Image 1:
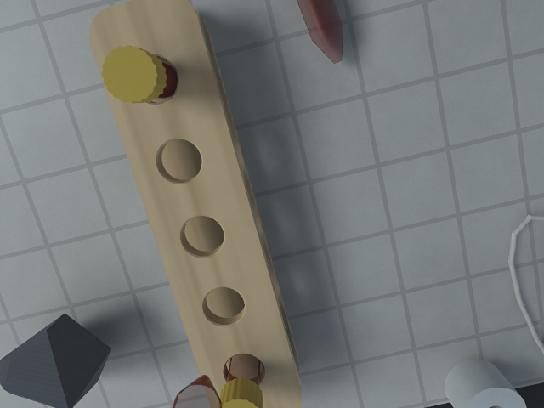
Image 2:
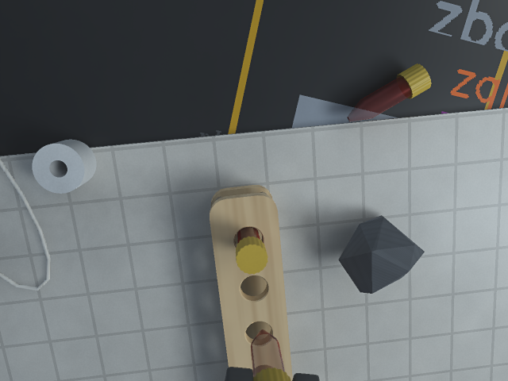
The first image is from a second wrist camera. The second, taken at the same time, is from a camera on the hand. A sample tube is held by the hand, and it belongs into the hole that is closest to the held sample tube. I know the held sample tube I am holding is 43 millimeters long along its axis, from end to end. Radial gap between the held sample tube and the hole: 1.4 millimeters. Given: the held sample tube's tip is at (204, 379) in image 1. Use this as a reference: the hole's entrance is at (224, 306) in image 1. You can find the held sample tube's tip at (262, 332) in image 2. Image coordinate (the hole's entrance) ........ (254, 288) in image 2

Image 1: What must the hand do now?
It's lined up and straight, so push it straight in.
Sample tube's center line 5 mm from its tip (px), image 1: (201, 392)
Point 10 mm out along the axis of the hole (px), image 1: (220, 320)
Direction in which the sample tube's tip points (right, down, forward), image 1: [0.00, -0.22, 0.97]
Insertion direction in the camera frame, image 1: [0.00, -0.22, 0.97]
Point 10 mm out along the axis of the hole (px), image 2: (255, 298)
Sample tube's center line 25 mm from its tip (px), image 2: (268, 371)
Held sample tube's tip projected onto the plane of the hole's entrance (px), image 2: (255, 288)
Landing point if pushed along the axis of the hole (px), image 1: (222, 307)
